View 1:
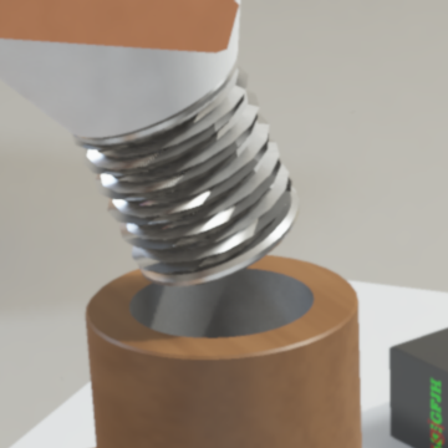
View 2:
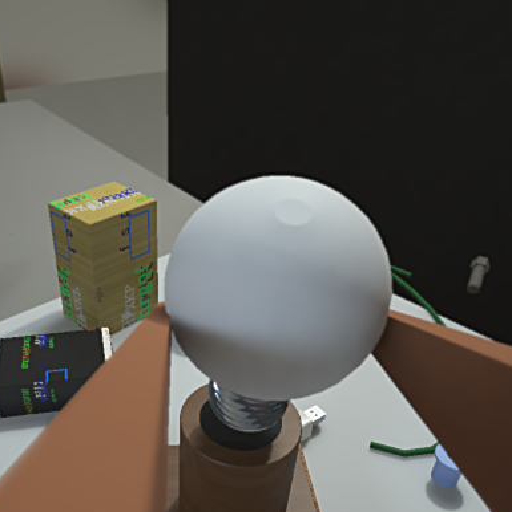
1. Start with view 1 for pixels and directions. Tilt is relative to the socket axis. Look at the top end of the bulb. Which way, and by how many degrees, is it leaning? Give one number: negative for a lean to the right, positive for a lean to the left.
+20°

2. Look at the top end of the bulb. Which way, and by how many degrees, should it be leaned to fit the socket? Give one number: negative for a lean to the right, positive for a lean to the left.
-20°

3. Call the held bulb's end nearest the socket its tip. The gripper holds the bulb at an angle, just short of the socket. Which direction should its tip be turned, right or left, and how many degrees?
Left, 20 degrees

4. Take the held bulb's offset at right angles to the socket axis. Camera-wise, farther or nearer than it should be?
Nearer

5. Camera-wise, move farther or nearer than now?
Farther

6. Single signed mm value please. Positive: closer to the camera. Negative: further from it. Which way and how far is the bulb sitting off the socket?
1.5

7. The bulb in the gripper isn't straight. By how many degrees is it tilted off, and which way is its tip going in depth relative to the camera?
8°, tip away from the camera

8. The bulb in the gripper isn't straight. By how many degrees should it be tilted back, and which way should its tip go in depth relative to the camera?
8°, tip toward the camera
